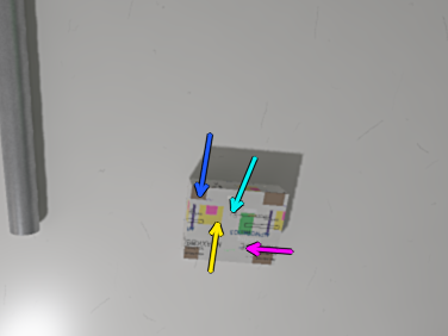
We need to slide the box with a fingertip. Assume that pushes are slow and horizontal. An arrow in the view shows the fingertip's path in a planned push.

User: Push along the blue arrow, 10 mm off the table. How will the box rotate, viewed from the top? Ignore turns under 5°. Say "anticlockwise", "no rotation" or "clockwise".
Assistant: anticlockwise
